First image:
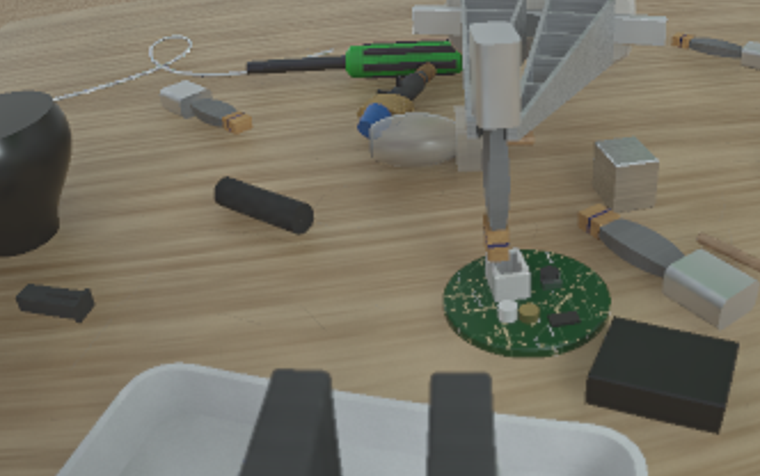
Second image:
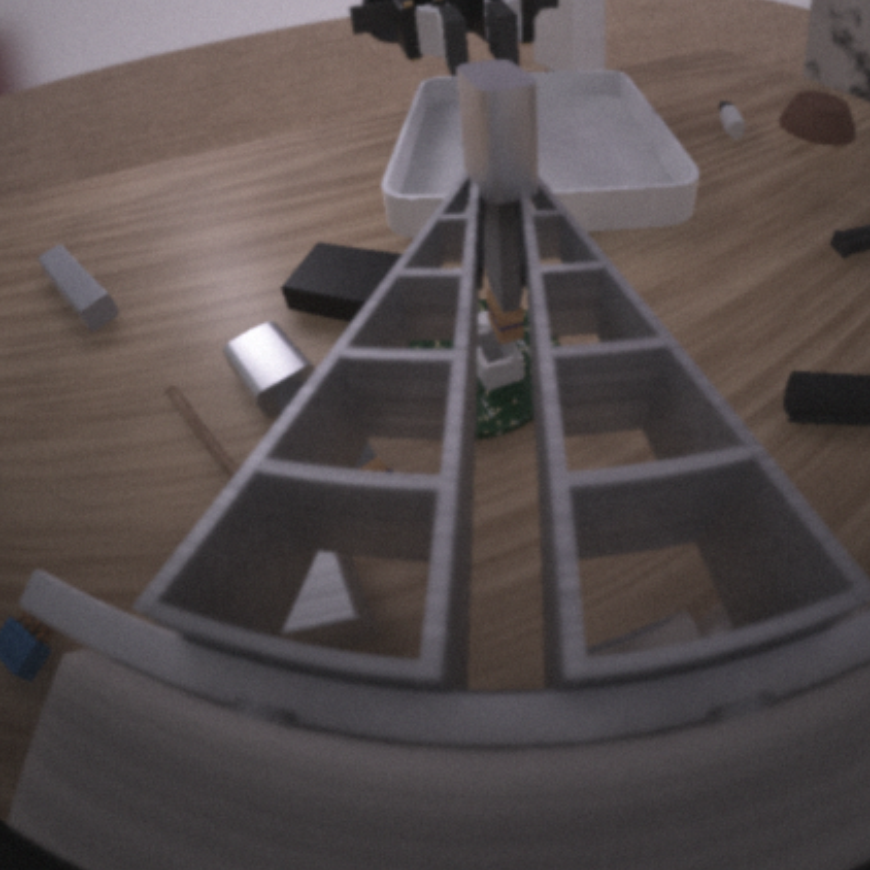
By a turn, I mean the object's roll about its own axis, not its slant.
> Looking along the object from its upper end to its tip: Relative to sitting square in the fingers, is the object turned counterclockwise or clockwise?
Counterclockwise
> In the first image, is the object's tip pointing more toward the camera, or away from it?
Away
